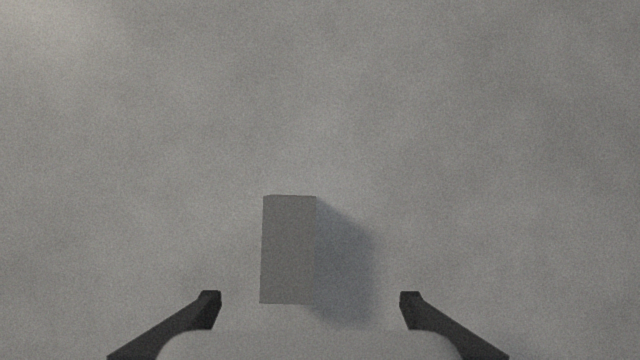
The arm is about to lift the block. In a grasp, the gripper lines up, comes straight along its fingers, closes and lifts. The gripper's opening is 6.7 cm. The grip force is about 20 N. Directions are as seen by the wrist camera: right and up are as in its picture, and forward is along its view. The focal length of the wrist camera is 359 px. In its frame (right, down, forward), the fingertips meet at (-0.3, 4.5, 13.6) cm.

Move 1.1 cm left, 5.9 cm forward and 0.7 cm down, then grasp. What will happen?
It's held firmly, and lifts cleanly.

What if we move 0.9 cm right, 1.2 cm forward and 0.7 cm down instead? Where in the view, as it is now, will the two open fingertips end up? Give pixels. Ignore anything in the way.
(251, 305) and (414, 305)

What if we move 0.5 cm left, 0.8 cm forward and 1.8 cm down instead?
(214, 336) and (381, 336)

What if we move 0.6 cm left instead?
(205, 298) and (382, 299)

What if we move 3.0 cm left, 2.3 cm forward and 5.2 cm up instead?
(166, 163) and (319, 164)

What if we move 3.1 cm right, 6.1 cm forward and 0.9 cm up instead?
(309, 245) and (431, 246)

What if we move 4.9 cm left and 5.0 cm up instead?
(92, 166) and (270, 168)

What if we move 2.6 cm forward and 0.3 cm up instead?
(238, 273) and (386, 273)
